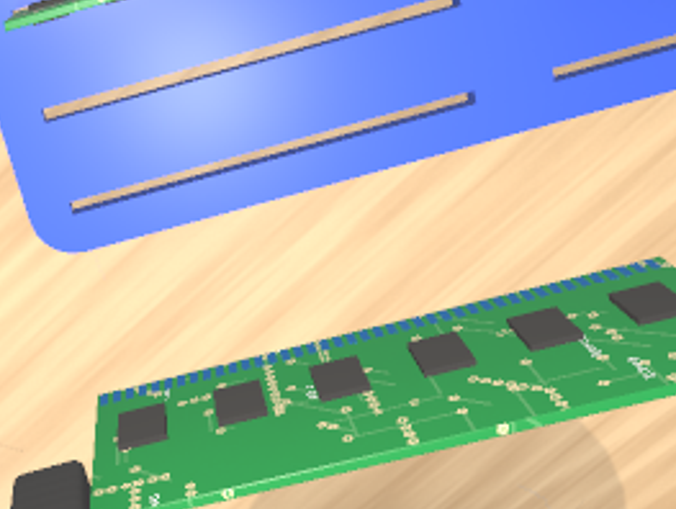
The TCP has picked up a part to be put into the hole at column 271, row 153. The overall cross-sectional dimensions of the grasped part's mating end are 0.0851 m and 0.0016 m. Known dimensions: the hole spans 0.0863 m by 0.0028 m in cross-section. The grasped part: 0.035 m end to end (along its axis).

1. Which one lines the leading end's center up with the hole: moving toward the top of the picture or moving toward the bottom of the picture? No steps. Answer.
up
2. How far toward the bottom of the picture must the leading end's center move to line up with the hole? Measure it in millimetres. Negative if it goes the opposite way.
-14.4
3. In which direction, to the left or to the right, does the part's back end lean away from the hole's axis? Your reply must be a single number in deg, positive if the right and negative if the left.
-2
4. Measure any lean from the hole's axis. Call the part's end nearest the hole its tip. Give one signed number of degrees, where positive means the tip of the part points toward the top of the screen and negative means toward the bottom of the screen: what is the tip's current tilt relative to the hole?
3
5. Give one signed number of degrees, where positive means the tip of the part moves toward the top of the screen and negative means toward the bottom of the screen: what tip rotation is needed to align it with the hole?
-3
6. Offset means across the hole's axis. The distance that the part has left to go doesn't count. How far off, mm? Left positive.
-4.8 mm
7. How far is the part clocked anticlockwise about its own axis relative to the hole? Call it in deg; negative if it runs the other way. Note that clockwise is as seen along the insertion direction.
0
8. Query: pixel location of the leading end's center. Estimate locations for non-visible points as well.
[371, 331]
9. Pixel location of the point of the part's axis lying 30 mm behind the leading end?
[423, 426]
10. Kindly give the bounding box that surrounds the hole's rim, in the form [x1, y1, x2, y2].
[73, 91, 472, 213]
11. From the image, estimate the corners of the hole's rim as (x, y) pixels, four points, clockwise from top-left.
[73, 201], [470, 91], [472, 104], [76, 213]
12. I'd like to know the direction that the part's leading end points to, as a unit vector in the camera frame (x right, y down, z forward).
[0.00, -0.39, 0.92]
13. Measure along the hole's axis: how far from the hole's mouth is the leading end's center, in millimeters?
Can't tell exactly when looking along the axis: probably 65 to 88 mm. A look from the side would help.
